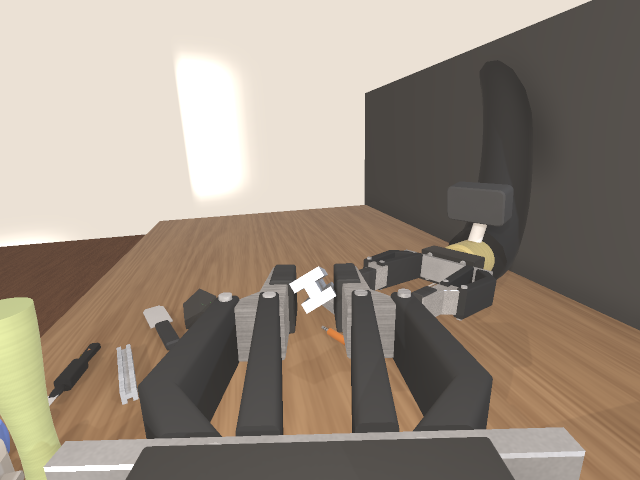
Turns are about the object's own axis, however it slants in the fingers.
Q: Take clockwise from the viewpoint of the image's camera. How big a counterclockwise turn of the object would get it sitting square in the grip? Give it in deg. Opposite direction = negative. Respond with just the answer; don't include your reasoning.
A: -30
